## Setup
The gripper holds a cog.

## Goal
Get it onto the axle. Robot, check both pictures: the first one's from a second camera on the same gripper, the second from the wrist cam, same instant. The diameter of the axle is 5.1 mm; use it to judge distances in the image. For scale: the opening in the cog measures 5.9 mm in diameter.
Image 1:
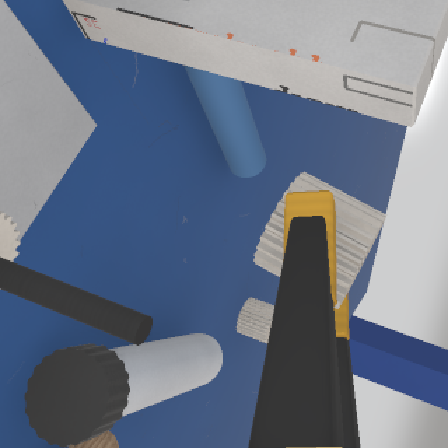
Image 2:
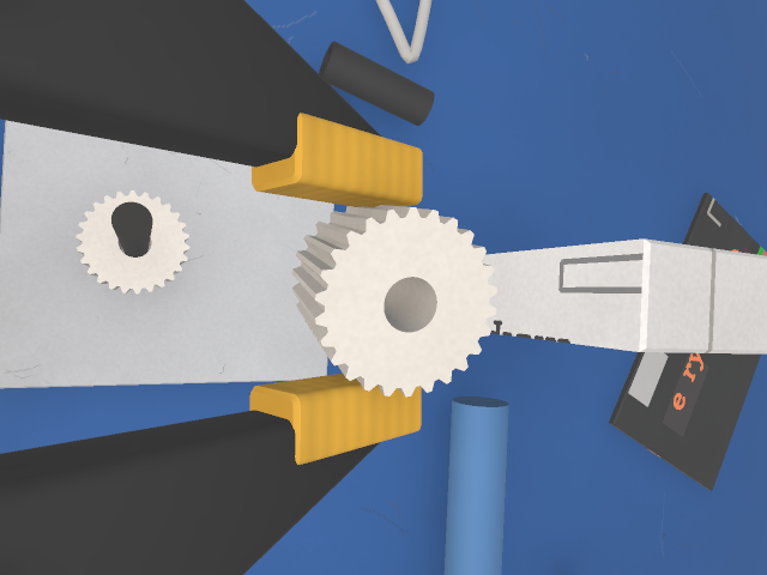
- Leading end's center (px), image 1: (280, 217)
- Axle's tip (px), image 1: (143, 330)
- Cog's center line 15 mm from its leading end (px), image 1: (348, 253)
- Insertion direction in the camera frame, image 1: [-0.93, -0.27, 0.25]
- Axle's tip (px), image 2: (132, 220)
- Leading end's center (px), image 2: (366, 278)
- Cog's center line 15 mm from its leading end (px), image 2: (401, 299)
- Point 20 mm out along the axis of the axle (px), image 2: (129, 197)
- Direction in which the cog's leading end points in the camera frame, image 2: [-0.29, -0.17, 0.94]
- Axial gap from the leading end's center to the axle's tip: 11.7 mm
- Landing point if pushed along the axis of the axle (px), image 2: (337, 279)
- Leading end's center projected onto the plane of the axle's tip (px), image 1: (227, 199)

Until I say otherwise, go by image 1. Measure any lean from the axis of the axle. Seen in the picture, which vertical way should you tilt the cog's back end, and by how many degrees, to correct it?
Up, 9°

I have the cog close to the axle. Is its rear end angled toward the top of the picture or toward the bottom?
Bottom

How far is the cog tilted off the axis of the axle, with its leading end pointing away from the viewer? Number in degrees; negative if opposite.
-8

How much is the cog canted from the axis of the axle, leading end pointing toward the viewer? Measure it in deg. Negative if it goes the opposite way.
8

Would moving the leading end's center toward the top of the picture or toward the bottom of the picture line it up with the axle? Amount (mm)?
Down, 27.1 mm

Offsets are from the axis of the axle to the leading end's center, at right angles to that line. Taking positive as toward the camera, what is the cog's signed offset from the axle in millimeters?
-13.0 mm

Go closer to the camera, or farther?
Closer.

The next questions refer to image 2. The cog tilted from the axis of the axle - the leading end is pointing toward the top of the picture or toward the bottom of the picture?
Up

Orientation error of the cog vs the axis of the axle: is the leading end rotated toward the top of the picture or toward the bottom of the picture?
Up

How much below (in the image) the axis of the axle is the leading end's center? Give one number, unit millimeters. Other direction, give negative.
7.7
